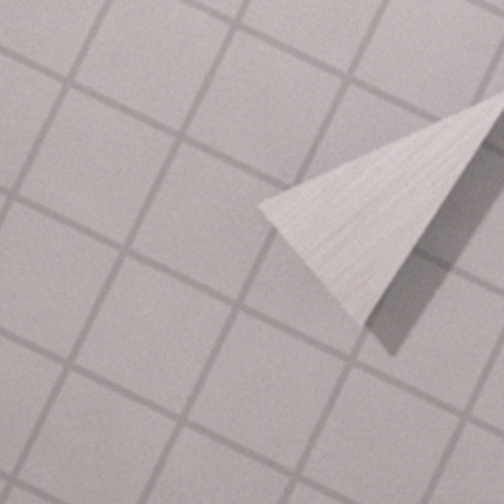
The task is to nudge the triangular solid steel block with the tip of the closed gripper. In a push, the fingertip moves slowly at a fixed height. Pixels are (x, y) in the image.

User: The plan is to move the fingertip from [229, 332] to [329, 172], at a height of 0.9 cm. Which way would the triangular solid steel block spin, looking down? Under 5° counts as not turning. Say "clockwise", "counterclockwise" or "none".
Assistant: clockwise

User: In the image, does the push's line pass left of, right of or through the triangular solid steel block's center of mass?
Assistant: Left of it

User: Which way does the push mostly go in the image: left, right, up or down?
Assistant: up
